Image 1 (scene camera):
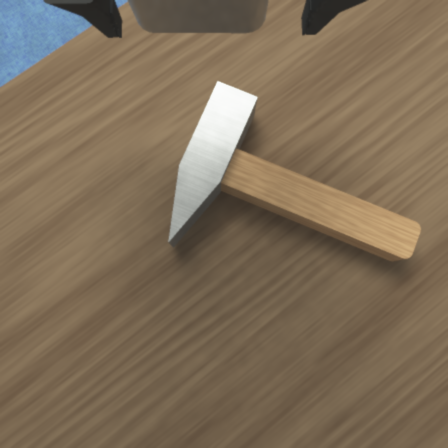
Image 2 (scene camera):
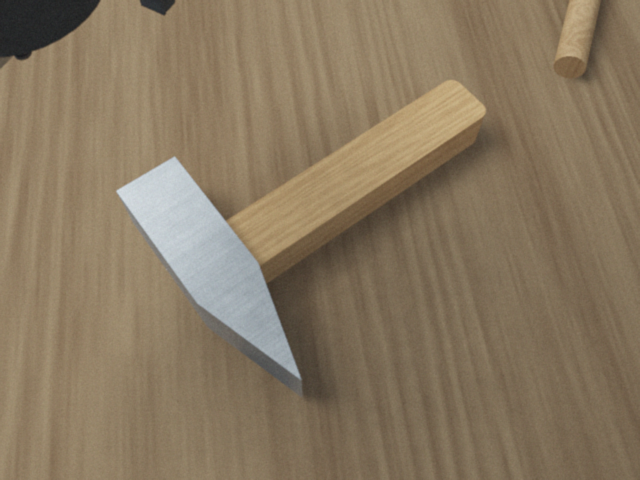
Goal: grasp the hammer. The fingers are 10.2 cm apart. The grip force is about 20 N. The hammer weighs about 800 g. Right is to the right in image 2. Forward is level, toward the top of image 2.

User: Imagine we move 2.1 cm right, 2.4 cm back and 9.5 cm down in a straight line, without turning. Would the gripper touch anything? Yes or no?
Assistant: No
